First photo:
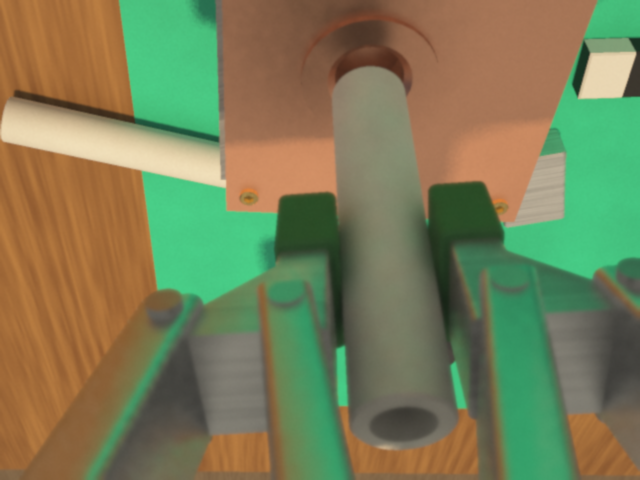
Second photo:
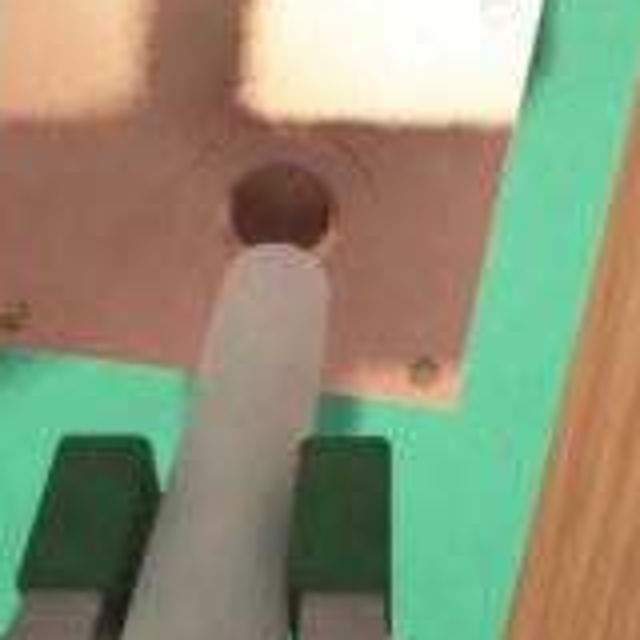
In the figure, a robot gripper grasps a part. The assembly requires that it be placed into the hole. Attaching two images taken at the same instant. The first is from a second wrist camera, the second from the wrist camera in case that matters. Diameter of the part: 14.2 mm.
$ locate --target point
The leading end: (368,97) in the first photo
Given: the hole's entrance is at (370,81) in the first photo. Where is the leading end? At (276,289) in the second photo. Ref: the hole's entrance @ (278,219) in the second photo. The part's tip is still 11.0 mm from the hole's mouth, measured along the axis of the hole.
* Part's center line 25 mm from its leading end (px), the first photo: (378,185)
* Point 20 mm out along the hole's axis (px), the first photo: (376,143)
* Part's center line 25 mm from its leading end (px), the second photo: (250,419)
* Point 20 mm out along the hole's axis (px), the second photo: (260,303)
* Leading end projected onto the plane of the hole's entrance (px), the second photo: (285,245)
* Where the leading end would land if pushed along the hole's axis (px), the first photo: (365,65)
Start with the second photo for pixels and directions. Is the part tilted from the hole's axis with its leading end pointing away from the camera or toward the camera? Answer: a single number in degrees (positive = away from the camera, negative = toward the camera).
0
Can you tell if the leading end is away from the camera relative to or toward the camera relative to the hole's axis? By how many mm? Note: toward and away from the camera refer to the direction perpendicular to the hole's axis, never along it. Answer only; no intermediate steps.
4 mm away
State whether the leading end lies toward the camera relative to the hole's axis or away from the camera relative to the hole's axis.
Away
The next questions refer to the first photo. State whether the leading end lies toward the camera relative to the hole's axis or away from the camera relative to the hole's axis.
Toward
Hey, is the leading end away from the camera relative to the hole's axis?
No
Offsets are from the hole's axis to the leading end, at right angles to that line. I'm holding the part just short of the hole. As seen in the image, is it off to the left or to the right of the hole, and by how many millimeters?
To the left, 1 mm
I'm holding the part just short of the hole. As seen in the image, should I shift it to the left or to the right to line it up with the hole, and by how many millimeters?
To the right, 1 mm
